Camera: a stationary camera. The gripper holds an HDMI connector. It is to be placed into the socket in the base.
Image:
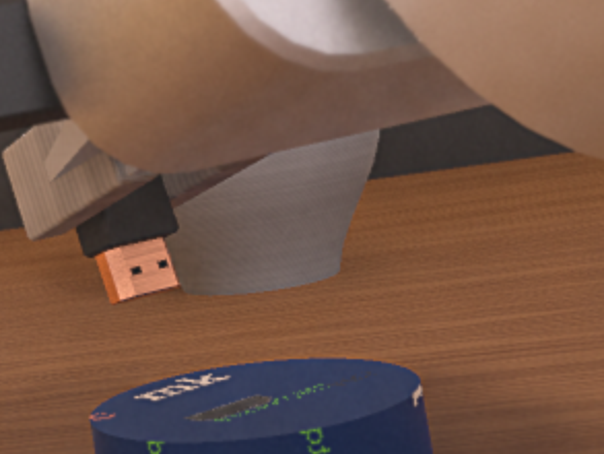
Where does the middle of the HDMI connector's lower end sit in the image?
(149, 294)
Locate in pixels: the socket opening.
(232, 408)
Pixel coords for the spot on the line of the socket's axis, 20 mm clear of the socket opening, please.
(212, 283)
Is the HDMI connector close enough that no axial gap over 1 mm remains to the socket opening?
no
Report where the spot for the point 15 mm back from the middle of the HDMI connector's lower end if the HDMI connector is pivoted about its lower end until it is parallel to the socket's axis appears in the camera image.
(135, 208)
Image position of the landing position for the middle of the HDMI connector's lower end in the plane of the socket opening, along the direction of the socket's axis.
(166, 395)
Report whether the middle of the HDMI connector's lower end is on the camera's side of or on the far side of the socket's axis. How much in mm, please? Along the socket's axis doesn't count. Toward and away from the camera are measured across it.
far side, 15.4 mm
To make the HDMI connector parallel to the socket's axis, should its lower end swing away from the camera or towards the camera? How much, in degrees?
away, 12°
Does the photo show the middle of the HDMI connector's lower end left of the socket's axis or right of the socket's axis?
left
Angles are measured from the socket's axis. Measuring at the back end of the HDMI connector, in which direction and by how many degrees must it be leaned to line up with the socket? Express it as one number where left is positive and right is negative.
-10°
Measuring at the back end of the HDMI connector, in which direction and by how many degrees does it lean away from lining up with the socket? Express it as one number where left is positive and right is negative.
+10°
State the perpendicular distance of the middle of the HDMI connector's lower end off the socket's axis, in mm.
18.6 mm
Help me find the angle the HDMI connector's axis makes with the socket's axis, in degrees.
16°
